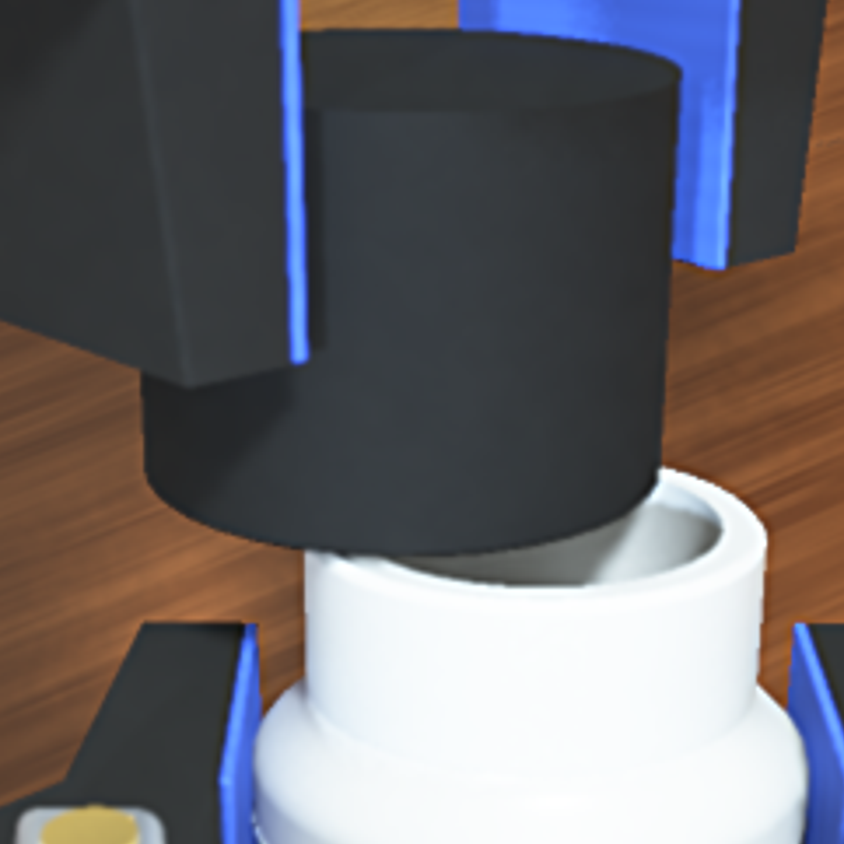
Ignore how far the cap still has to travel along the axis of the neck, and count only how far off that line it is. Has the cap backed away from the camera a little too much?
Yes

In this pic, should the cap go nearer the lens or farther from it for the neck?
Nearer

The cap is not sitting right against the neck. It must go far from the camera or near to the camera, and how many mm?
Near to the camera, by 7 mm.

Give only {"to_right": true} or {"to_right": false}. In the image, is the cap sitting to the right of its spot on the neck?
{"to_right": false}
